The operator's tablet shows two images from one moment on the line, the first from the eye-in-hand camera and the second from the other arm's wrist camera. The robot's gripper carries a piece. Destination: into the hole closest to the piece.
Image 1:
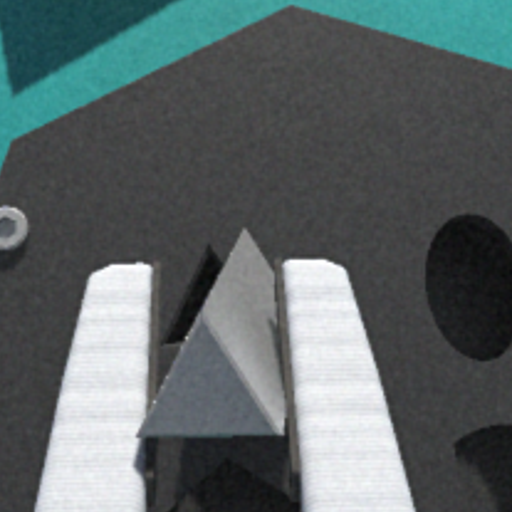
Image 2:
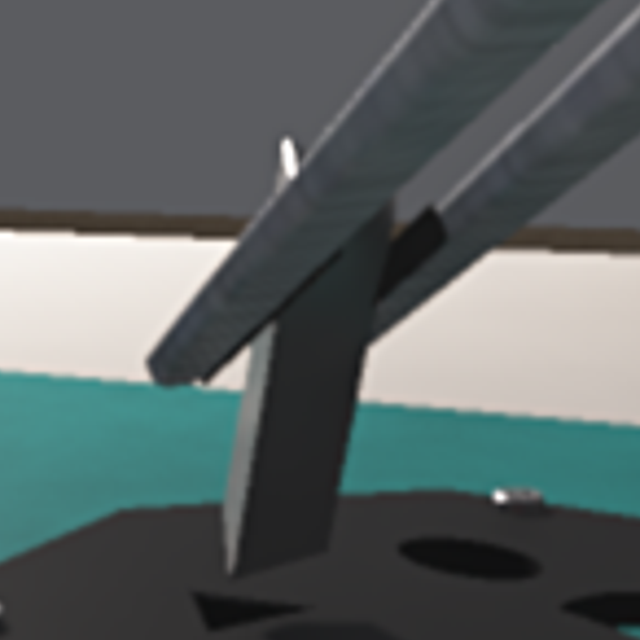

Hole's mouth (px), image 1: (214, 309)
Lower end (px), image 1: (247, 285)
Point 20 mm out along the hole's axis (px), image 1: (213, 282)
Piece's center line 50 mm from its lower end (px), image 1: (207, 392)
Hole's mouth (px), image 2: (237, 610)
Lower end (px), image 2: (259, 549)
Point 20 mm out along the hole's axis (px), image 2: (239, 445)
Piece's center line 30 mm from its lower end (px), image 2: (297, 338)
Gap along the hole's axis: 6 mm
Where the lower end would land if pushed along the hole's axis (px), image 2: (259, 599)
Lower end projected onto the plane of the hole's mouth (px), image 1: (246, 294)
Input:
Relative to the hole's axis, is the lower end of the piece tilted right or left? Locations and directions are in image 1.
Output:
Right
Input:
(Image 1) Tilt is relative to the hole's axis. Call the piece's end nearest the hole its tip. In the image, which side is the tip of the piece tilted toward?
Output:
Right
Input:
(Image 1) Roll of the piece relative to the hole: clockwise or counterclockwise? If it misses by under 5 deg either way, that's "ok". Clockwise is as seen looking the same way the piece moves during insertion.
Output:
ok
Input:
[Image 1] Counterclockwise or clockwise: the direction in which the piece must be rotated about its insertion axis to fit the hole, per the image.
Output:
counterclockwise
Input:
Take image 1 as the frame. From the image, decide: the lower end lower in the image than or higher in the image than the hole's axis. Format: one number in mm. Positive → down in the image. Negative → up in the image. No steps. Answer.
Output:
-2
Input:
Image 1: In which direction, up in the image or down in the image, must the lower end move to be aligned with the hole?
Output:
Down
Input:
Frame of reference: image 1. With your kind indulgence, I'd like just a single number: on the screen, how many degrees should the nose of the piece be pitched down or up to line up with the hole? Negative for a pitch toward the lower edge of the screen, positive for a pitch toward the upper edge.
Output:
-22°
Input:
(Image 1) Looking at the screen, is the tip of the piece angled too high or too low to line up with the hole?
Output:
Too high
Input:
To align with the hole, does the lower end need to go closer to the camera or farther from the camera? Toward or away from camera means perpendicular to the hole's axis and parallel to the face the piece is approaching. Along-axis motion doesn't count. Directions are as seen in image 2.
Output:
Closer
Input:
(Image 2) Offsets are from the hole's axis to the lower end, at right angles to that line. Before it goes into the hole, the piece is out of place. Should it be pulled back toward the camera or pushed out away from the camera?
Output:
Pulled back
